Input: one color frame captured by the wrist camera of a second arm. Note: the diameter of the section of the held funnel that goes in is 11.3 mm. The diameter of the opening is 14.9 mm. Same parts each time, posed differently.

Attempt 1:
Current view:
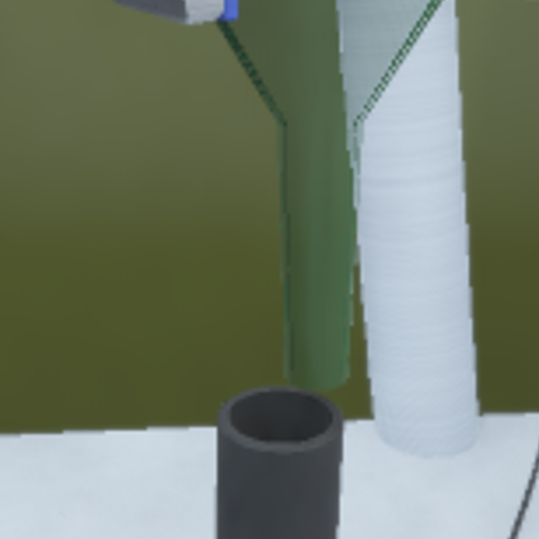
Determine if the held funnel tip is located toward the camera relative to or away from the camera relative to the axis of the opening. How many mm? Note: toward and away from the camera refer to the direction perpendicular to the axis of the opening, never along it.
4.8 mm away
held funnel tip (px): x=316, y=375
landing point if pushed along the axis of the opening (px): x=315, y=400
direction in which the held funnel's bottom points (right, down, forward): [-0.01, 0.91, 0.40]

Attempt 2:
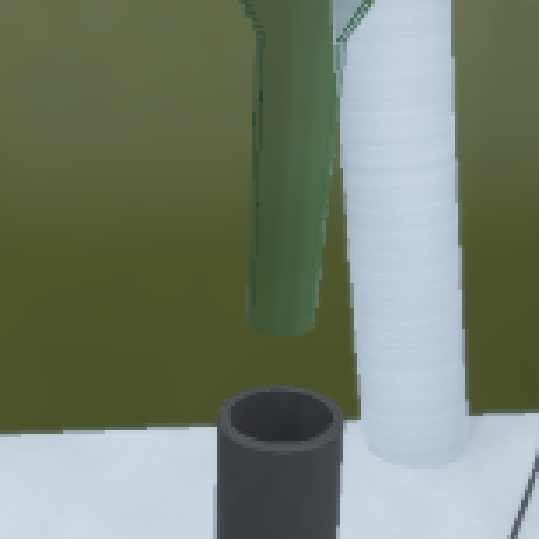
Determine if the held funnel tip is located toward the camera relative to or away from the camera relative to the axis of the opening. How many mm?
4.1 mm toward
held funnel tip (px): x=280, y=322
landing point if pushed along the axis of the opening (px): x=277, y=430
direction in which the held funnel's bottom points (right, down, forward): [-0.08, 0.93, 0.35]

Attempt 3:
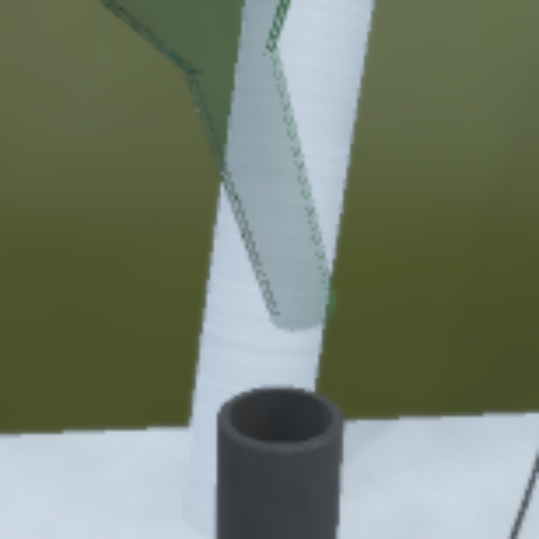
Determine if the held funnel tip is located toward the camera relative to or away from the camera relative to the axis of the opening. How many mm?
3.2 mm toward
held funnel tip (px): x=303, y=309
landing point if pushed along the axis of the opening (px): x=298, y=427
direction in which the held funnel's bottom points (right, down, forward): [0.22, 0.80, 0.56]

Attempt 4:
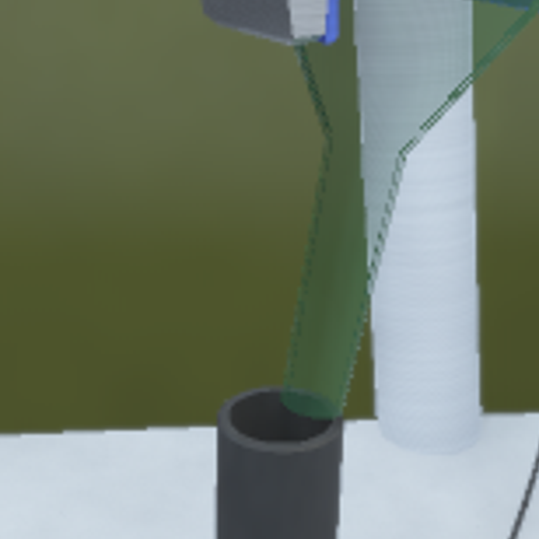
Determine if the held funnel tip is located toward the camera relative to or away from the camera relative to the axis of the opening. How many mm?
1.4 mm away
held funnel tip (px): x=311, y=405
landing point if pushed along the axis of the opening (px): x=311, y=412
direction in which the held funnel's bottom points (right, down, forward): [-0.19, 0.95, 0.25]

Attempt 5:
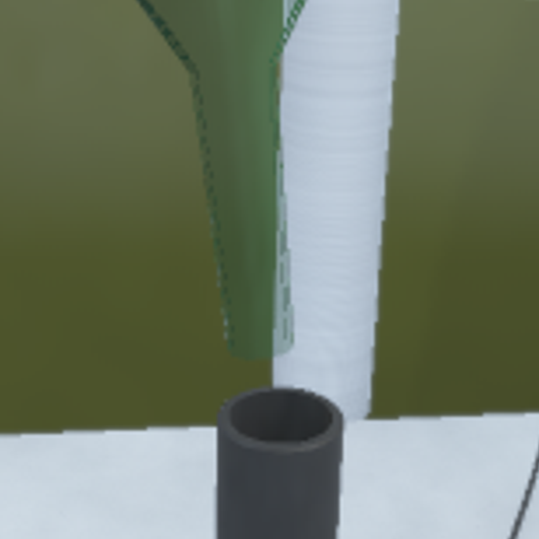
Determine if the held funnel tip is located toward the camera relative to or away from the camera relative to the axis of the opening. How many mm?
1.4 mm toward
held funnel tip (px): x=261, y=348
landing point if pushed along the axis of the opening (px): x=259, y=420
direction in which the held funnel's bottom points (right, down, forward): [0.08, 0.96, 0.25]

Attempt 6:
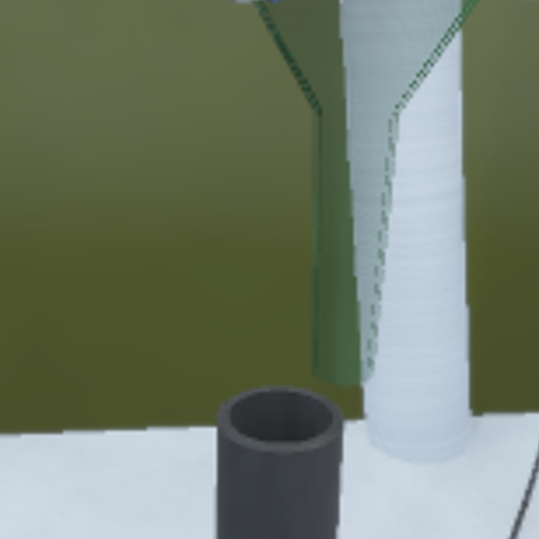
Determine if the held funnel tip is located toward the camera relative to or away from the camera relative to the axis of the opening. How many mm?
3.6 mm away
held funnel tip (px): x=342, y=370
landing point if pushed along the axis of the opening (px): x=340, y=406
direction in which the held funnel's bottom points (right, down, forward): [-0.04, 0.92, 0.38]

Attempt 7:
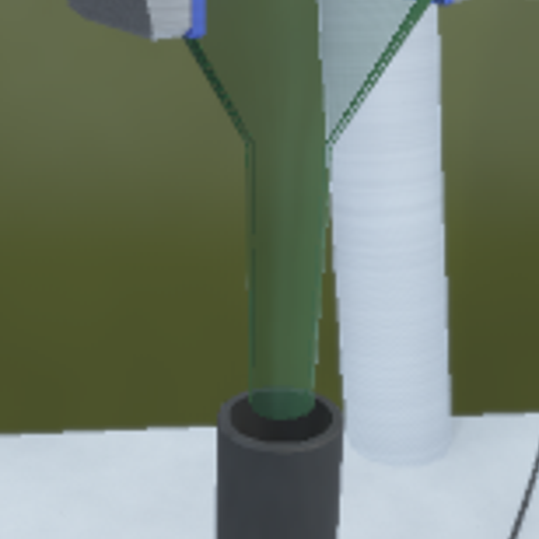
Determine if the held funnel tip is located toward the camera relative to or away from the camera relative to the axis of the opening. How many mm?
0.0 mm
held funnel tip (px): x=281, y=403
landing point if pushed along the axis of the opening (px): x=280, y=415
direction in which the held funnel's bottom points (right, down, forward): [-0.04, 0.92, 0.38]

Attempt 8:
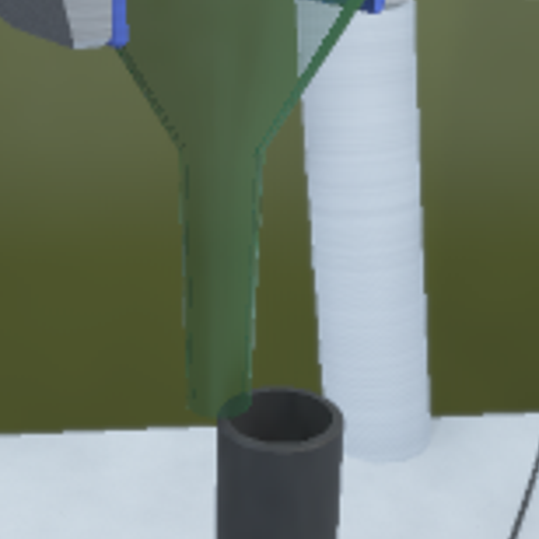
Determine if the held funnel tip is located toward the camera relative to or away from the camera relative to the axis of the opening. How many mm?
3.2 mm away
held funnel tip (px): x=218, y=402
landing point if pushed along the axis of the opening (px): x=218, y=404
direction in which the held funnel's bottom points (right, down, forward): [-0.04, 0.92, 0.39]
